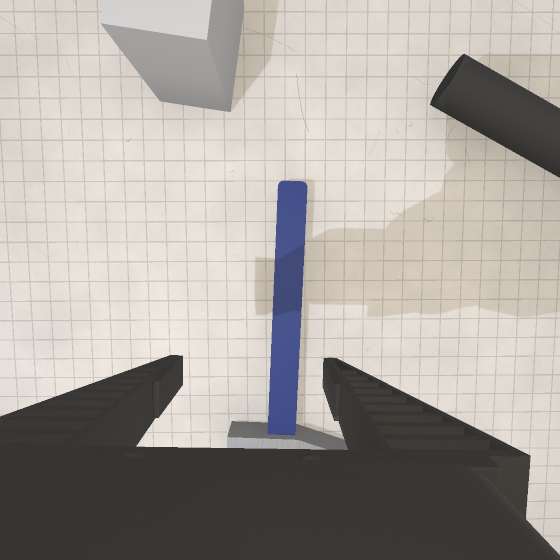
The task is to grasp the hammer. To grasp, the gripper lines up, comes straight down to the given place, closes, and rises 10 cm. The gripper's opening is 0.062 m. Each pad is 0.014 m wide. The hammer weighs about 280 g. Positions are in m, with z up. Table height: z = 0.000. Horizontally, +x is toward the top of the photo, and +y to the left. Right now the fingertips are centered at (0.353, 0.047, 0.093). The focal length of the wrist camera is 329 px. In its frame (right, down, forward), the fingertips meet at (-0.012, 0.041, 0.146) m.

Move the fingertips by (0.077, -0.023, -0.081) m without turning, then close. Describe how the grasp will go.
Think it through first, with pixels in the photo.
Open fingertips: (249, 216) and (341, 217)
Their height above the table: 0.012 m
Way in: clear.
The fingers overlap it by 0.004 m from their tips.
Width at the pads: 0.019 m
Once gripped, the pads press on it head-on.
Weight: about 280 g
Center of mass: (277, 429), 0.150 m horizontally from the middle of where it's gripped
That's more twist than the pads can resist.
Answer: It swings in the fingers, since they grip too far from its center of mass.
